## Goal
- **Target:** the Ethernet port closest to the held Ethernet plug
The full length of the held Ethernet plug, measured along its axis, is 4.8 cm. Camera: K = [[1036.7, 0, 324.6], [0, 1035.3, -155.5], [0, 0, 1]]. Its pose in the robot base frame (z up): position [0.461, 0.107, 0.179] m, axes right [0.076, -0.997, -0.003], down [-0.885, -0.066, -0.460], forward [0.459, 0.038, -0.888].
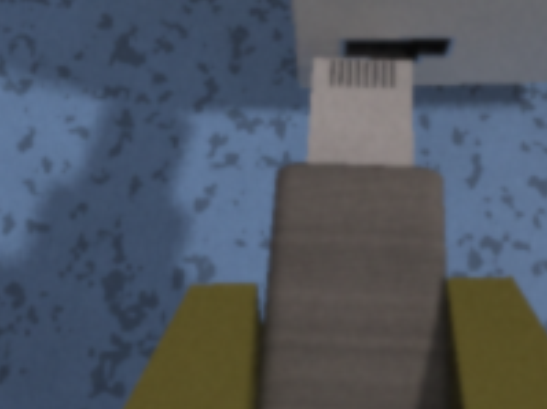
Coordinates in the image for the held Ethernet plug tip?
(362, 73)

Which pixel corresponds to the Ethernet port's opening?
(396, 48)

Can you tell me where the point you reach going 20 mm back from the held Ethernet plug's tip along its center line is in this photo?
(358, 234)

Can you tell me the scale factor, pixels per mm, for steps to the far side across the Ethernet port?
2.4

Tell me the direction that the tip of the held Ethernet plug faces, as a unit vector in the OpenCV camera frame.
[0.05, -0.71, 0.70]

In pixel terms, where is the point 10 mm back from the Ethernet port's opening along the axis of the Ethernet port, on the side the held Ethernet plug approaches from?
(400, 133)

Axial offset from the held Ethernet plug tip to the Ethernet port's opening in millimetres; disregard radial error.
2.3 mm

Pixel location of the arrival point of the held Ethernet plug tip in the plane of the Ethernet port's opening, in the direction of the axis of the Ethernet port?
(362, 54)

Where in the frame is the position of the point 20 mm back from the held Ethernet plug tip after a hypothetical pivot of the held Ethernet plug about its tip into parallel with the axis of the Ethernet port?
(369, 250)

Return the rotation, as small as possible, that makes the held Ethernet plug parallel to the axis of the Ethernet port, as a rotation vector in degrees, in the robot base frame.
[2, -17, 4]

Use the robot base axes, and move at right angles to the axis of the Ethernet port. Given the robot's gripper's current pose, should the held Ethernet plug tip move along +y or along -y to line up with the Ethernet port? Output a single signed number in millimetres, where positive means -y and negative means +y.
4.0

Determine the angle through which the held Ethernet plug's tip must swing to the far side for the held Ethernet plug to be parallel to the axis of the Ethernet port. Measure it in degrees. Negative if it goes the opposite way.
-17.5

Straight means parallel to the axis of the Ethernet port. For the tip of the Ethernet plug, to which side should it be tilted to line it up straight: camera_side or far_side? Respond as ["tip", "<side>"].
["tip", "camera_side"]

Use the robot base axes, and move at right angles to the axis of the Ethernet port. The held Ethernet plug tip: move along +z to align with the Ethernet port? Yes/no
Yes

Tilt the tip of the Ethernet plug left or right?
Left

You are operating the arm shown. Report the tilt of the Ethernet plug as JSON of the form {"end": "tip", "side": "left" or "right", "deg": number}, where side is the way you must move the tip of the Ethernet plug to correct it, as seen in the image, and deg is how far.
{"end": "tip", "side": "left", "deg": 2.9}
